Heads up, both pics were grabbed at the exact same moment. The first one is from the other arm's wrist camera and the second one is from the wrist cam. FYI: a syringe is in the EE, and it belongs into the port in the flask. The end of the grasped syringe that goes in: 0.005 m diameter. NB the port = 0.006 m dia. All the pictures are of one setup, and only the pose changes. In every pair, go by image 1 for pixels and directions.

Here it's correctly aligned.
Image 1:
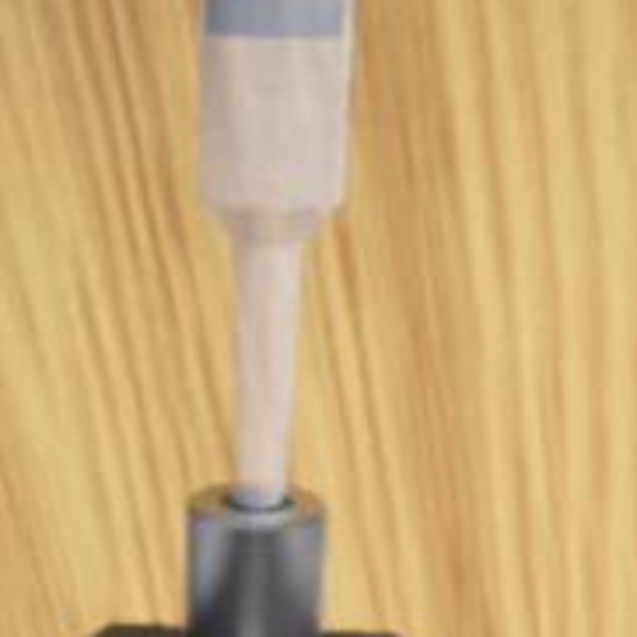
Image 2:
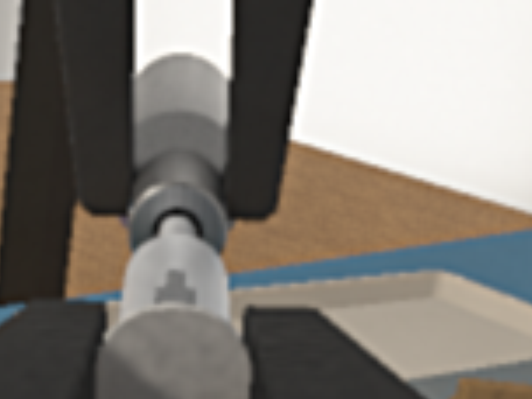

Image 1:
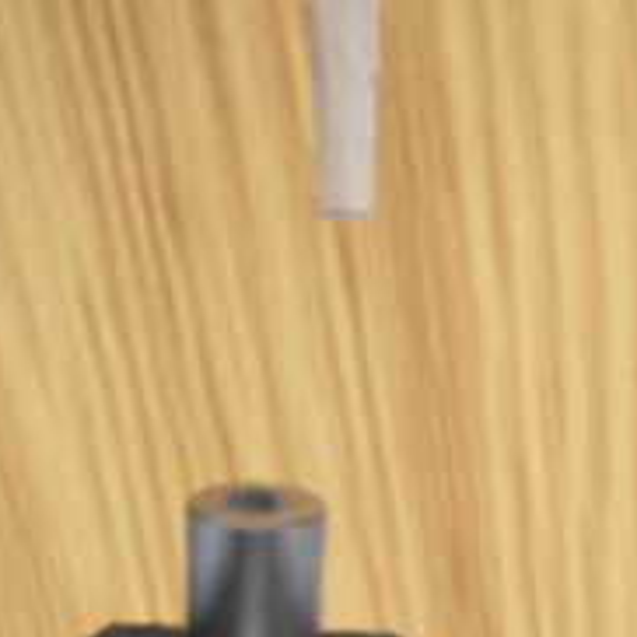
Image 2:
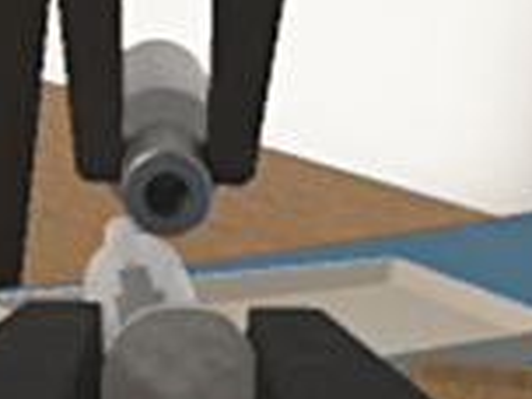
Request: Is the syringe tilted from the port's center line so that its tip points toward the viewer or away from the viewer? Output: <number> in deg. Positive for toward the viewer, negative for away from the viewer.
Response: 0

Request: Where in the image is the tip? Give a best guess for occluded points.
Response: x=344, y=213

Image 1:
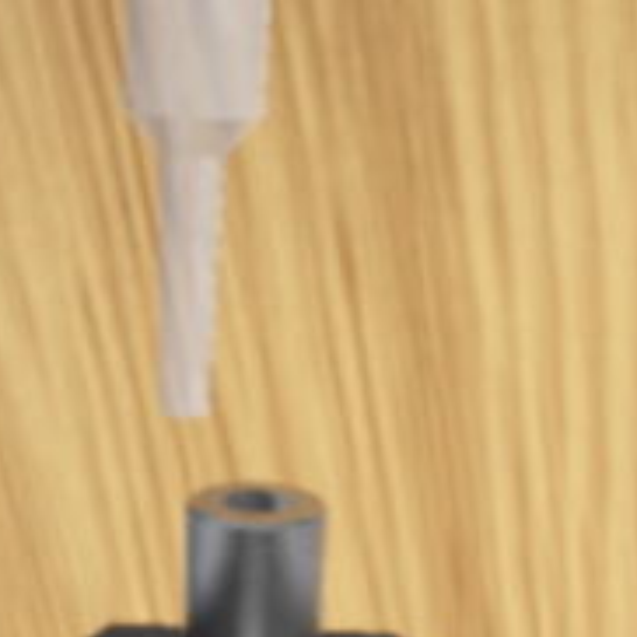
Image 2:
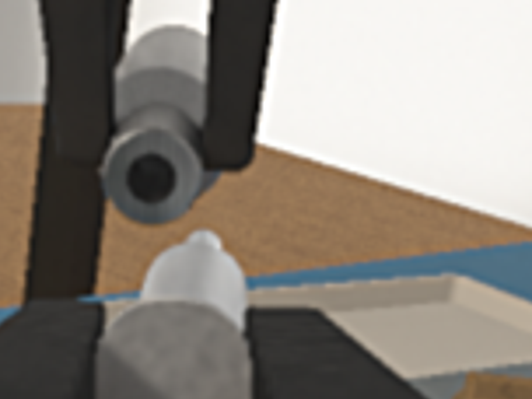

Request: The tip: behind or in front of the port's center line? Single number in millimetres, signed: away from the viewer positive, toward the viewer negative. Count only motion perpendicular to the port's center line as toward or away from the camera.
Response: +7

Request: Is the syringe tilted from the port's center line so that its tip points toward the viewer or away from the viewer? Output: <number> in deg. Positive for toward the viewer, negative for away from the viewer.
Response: -1

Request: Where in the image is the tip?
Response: x=183, y=410

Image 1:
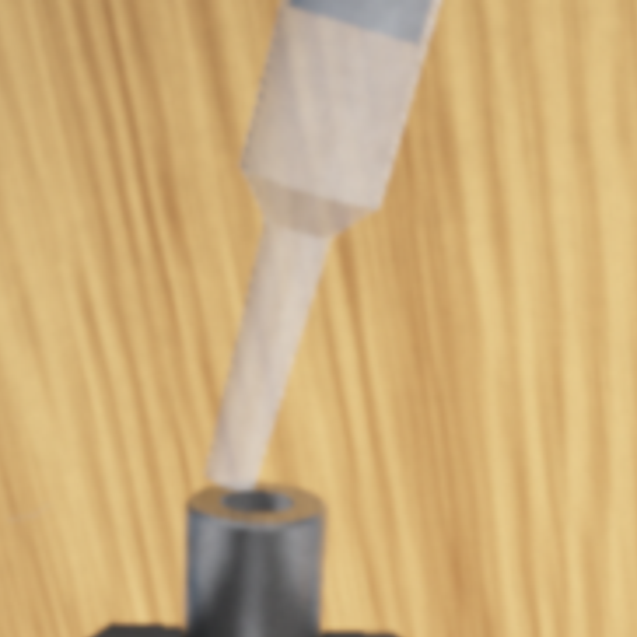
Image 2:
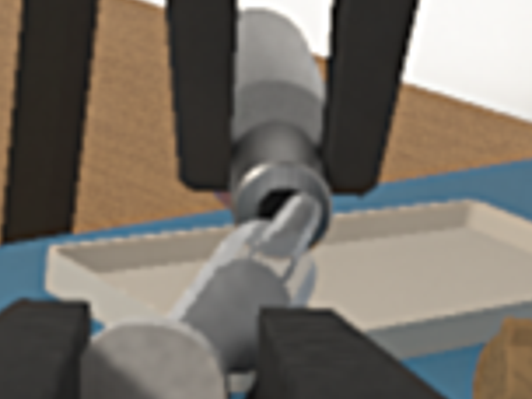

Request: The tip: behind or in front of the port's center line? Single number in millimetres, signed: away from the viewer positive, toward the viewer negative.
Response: -1

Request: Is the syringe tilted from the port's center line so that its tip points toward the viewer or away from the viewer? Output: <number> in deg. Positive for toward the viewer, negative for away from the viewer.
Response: +1

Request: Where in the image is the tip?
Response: x=229, y=480
